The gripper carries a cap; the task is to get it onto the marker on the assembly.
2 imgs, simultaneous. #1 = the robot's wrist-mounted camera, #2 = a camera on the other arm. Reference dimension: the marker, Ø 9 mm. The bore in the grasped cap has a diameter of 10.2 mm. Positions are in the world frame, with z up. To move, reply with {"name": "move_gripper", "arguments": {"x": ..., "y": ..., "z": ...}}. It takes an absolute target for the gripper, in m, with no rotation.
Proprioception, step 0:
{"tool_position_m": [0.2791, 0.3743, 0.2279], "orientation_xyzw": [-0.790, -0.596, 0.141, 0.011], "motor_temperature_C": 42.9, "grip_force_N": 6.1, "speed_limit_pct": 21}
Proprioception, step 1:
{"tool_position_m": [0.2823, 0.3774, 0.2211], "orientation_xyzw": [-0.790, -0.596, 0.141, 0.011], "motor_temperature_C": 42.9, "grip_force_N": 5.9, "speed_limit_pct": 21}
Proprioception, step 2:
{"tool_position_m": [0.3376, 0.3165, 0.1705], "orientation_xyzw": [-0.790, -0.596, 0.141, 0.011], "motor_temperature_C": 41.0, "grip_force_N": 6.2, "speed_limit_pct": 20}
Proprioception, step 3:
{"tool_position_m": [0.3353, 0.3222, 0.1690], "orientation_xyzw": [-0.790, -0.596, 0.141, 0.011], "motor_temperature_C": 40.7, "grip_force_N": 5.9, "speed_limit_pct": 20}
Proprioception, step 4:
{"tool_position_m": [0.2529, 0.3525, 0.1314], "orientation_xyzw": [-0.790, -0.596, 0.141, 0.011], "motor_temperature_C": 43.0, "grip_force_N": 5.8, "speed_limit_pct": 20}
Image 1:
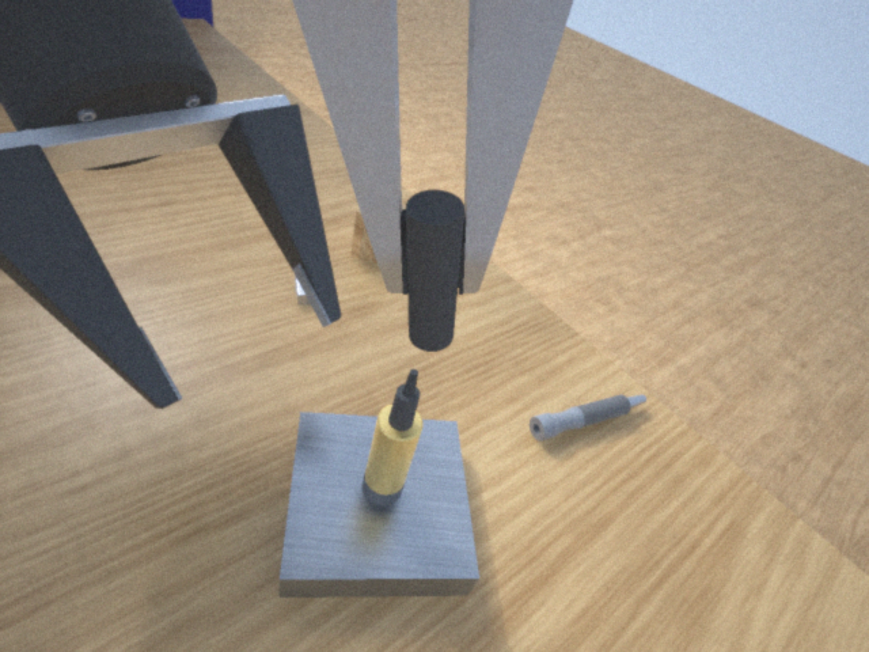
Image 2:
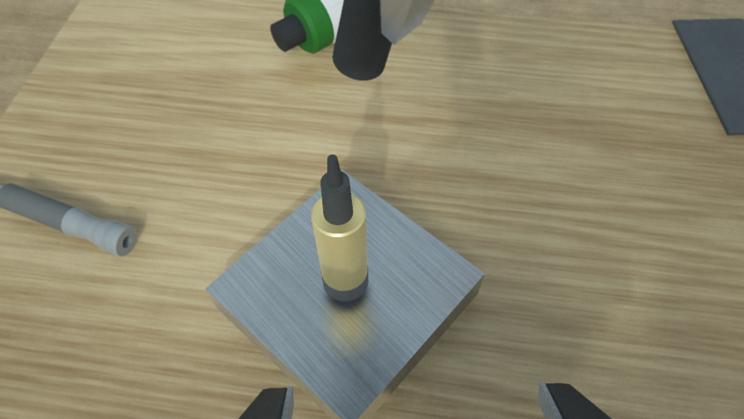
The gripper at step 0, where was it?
[0.2791, 0.3743, 0.2279]
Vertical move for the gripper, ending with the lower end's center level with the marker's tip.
{"name": "move_gripper", "arguments": {"x": 0.2529, "y": 0.3525, "z": 0.1050}}
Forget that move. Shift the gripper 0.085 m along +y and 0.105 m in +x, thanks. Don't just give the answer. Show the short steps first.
Now at [0.2529, 0.3525, 0.1314]
Move by [0.1050, 0.0850, 0.0000]
x: 0.2529 + 0.1050 = 0.3579
y: 0.3525 + 0.0850 = 0.4375
z: 0.1314 + 0.0000 = 0.1314
Answer: {"name": "move_gripper", "arguments": {"x": 0.3579, "y": 0.4375, "z": 0.1314}}
